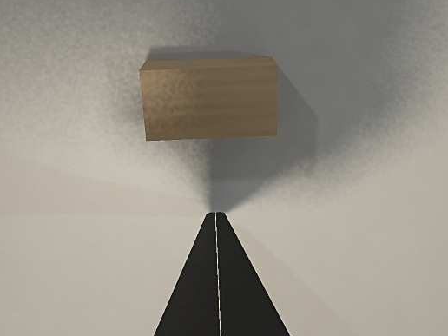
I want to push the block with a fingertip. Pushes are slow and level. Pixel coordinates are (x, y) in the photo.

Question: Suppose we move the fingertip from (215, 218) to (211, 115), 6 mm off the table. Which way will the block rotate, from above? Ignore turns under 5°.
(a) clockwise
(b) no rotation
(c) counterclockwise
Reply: b
